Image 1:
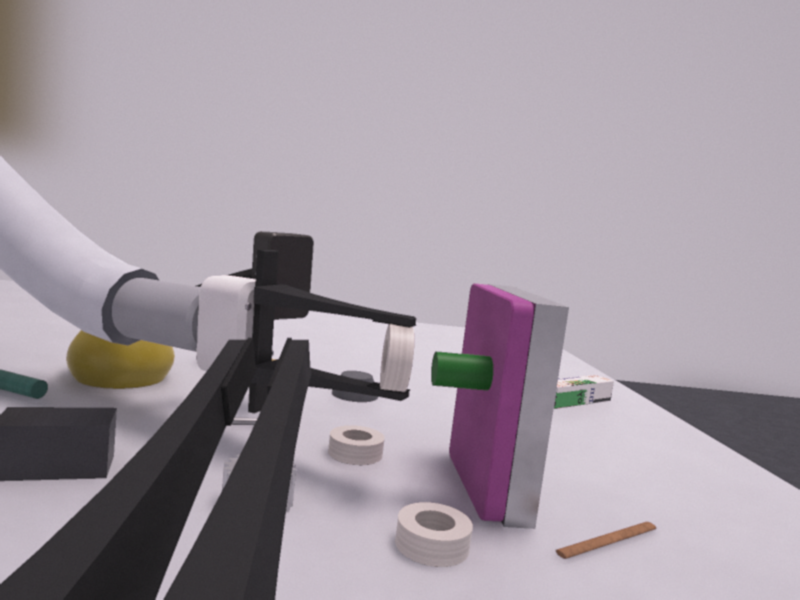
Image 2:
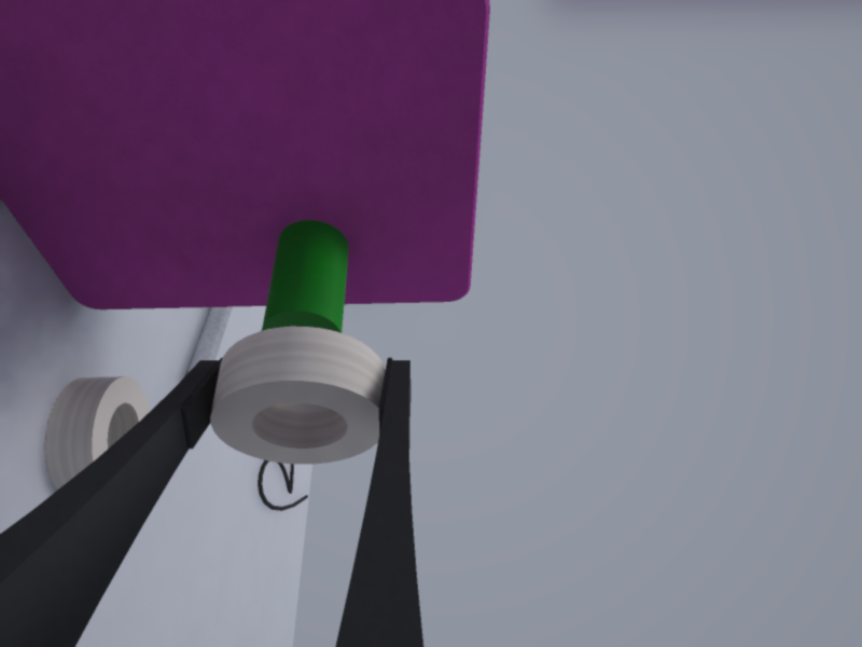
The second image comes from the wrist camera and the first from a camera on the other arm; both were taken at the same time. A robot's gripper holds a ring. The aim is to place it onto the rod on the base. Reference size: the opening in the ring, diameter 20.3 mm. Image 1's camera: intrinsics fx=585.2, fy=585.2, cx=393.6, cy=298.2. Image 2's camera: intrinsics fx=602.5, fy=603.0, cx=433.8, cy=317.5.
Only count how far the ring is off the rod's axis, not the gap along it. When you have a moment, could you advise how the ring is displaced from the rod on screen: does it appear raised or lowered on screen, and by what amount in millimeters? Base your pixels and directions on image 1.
Raised, 4 mm

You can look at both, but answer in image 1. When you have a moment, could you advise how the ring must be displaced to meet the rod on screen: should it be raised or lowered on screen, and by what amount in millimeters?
Lowered, 4 mm

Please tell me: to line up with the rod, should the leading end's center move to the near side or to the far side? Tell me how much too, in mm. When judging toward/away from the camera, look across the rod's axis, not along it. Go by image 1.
4 mm to the near side

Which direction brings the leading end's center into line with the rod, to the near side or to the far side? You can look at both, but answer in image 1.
Near side

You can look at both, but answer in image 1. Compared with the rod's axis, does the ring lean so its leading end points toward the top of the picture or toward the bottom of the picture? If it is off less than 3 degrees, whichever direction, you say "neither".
neither

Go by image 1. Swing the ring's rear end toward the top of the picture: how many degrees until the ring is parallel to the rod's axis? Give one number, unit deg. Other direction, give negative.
-2

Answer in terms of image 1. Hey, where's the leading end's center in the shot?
(408, 359)

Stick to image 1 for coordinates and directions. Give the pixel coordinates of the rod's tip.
(434, 368)

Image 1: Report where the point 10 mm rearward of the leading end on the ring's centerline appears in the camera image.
(390, 356)

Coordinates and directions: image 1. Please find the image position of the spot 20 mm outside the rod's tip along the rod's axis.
(399, 365)

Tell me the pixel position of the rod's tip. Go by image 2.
(301, 335)

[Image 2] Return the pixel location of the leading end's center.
(305, 374)

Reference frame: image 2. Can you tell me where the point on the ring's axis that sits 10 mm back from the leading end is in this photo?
(301, 413)

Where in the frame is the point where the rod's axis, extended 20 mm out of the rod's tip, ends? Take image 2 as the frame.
(292, 405)

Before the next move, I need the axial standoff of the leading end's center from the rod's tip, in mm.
15

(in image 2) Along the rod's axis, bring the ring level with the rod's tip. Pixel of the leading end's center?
(311, 324)

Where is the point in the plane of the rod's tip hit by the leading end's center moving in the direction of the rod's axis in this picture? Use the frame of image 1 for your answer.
(433, 361)
